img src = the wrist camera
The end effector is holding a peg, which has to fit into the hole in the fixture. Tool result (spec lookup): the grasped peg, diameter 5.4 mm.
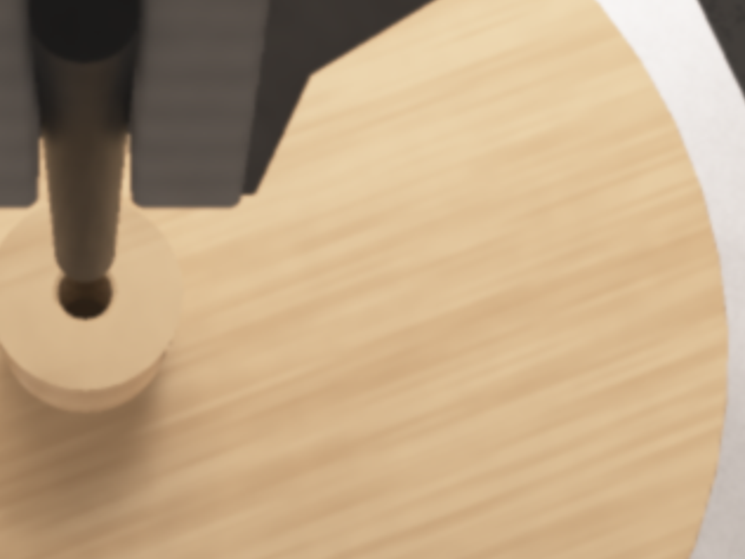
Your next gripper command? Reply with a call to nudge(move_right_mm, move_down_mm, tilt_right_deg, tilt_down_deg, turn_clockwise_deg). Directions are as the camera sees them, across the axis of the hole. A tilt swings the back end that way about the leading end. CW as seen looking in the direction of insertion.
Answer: nudge(0.0, 0.1, 0, 0, 0)
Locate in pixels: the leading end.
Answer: [84, 251]
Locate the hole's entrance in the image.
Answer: [85, 291]
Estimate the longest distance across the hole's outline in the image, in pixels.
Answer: 56
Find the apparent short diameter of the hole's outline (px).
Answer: 54
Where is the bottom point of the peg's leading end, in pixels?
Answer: [84, 281]
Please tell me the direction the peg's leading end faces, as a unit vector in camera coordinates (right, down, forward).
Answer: [0.00, 0.16, 0.99]
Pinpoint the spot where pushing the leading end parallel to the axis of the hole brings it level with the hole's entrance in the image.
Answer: [84, 290]
